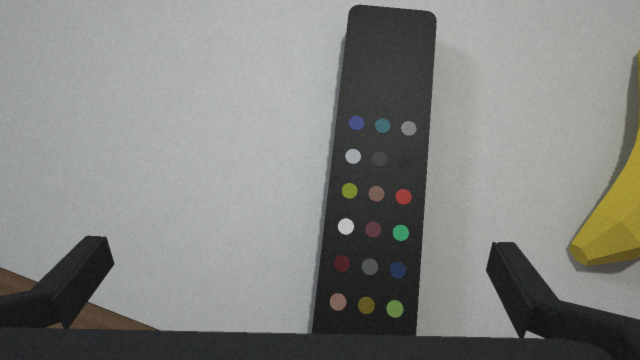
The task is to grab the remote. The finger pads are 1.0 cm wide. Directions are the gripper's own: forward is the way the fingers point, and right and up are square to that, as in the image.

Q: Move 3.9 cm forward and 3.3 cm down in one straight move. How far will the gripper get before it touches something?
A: All the way

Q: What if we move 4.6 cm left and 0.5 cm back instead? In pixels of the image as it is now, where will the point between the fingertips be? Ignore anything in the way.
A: (128, 262)

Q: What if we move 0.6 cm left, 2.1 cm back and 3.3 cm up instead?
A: (257, 185)
